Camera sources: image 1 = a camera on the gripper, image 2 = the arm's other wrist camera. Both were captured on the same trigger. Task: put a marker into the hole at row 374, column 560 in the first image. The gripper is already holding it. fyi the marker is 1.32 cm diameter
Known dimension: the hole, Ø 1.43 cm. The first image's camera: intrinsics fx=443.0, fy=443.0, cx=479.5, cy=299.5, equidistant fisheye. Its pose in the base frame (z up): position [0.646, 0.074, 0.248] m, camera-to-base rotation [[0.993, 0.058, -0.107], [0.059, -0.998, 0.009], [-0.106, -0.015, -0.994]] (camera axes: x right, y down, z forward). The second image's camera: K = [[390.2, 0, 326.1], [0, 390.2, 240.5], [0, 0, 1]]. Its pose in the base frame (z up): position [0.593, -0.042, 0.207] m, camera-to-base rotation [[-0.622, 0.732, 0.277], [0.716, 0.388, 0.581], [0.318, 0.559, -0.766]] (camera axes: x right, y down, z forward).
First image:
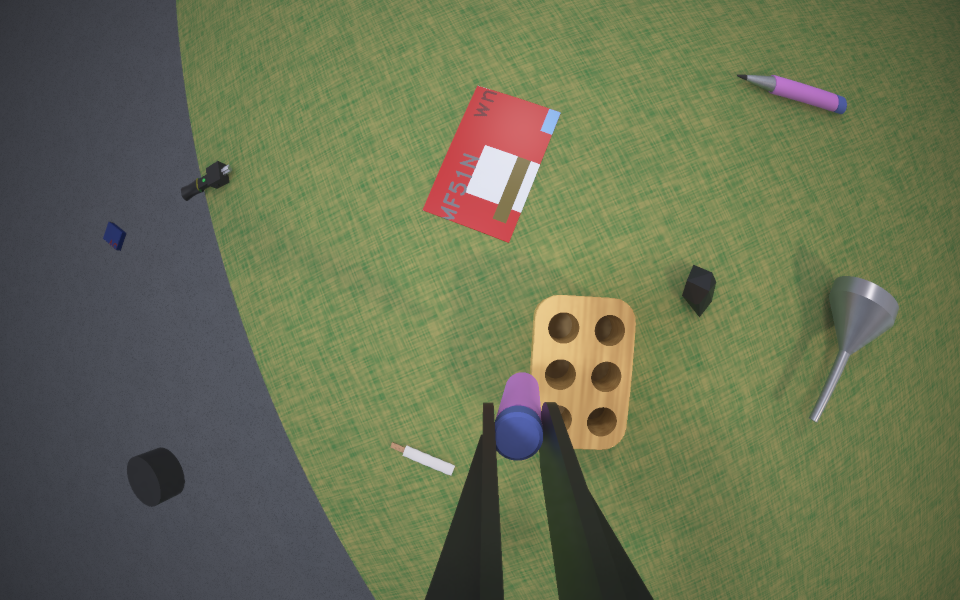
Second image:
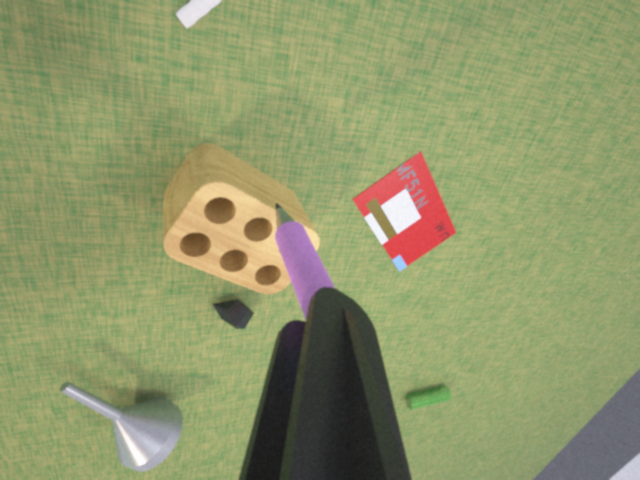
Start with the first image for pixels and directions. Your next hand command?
Move the marker 0.017 m right and 0.001 m toward the top of the picture. Then push it straight in.
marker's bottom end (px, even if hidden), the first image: (523, 377)
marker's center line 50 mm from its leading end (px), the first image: (520, 401)
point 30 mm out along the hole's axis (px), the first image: (566, 386)
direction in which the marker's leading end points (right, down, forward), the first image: [0.11, 0.00, 0.99]
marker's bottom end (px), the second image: (276, 204)
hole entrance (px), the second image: (258, 229)
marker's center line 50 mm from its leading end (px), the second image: (304, 267)
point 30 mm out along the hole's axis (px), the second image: (271, 266)
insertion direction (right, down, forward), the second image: [-0.32, -0.56, 0.77]
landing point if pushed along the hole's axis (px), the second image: (275, 201)
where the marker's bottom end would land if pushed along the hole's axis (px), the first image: (523, 376)
